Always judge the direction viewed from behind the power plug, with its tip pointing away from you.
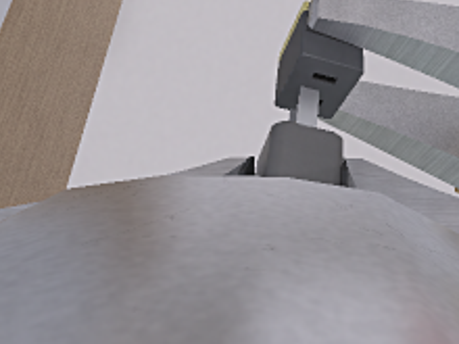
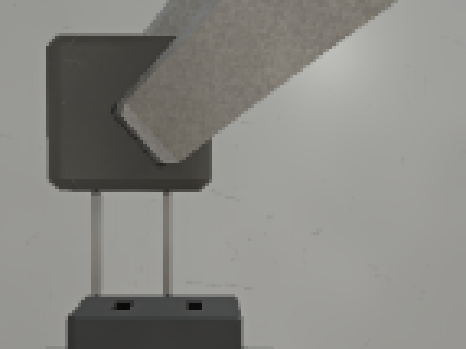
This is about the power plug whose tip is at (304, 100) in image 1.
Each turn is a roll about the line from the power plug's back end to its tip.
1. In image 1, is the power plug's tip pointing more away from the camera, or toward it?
Away
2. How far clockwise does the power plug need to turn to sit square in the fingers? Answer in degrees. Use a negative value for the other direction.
-18
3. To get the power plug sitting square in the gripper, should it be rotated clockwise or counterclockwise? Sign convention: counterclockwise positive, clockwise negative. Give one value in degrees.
18
